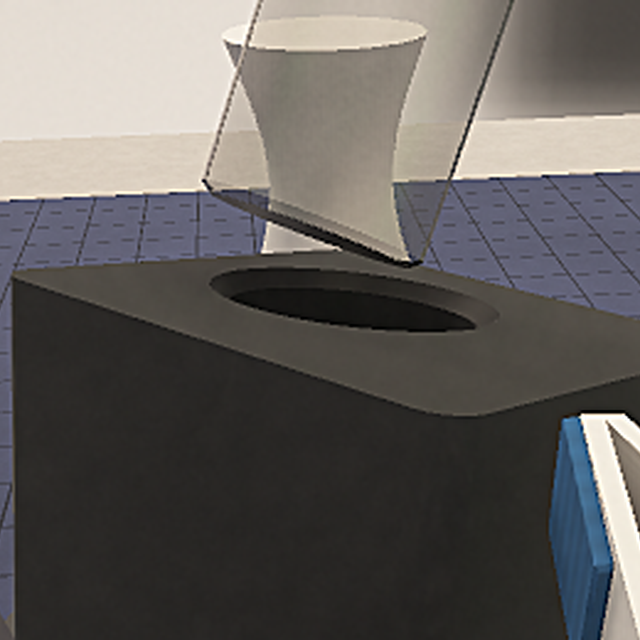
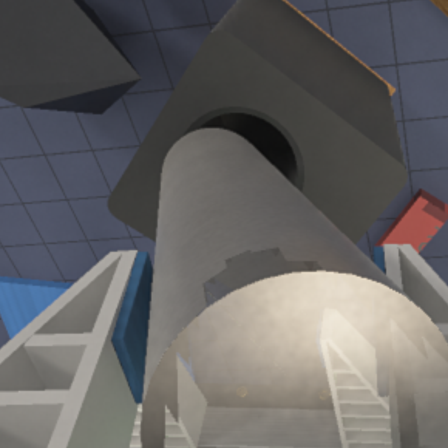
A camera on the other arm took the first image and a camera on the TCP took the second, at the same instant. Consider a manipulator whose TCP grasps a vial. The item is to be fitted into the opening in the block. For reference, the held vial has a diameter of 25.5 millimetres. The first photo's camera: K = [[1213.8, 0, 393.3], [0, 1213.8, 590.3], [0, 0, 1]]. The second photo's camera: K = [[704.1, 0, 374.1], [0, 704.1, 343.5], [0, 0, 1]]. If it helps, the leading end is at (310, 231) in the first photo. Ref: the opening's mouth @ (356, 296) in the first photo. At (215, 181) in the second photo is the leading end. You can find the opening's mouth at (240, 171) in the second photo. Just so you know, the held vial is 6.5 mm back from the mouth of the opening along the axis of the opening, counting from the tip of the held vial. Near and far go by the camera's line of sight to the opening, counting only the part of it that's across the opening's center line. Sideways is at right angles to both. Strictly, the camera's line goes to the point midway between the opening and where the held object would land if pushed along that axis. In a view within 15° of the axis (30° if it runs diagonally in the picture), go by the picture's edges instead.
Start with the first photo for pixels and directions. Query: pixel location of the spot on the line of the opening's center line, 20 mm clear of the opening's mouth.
(375, 106)

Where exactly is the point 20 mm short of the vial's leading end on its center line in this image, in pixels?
(371, 48)

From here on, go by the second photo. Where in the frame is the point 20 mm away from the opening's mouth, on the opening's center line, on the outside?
(230, 201)

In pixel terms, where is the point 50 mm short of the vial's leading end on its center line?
(230, 220)

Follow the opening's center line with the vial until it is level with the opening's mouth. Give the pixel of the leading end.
(218, 172)

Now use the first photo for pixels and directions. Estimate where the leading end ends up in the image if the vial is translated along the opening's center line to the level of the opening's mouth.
(305, 291)

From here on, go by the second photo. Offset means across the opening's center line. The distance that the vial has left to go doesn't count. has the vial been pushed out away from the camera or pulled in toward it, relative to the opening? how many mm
pushed out away from the camera, 3 mm

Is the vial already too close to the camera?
No

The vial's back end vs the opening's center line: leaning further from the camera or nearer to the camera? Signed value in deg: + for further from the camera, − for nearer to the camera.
-16

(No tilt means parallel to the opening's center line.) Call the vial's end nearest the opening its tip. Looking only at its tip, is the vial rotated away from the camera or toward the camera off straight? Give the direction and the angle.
Away from the camera, 16°

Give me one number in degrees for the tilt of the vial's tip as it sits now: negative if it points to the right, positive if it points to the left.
+7°

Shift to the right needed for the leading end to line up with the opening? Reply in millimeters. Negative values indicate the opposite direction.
5
